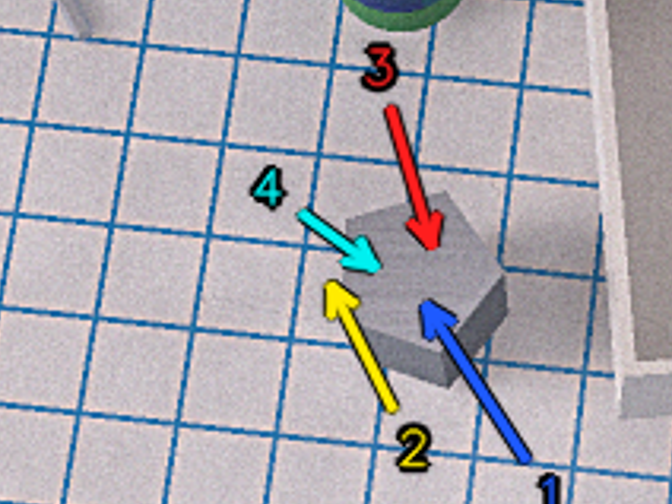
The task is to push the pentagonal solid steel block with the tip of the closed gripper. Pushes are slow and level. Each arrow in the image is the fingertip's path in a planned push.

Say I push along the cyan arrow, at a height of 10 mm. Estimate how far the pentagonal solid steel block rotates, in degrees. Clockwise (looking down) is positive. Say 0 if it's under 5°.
0
